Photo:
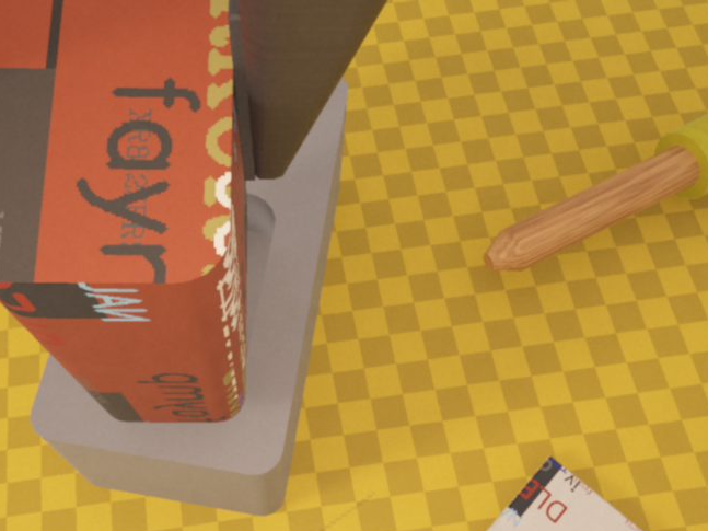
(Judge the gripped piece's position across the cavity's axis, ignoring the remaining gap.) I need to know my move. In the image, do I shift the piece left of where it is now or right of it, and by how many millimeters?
Right of it, 2.7 mm
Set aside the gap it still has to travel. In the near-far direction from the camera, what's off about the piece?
It's too near the camera.
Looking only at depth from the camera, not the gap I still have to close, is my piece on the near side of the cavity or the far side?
It's on the near side.
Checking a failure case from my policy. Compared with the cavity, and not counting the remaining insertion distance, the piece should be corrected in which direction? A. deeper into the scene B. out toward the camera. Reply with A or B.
A
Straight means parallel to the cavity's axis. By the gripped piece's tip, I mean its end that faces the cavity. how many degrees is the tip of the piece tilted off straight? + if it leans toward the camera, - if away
-7°
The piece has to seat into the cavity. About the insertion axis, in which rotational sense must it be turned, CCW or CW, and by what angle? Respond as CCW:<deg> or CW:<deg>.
CW:10
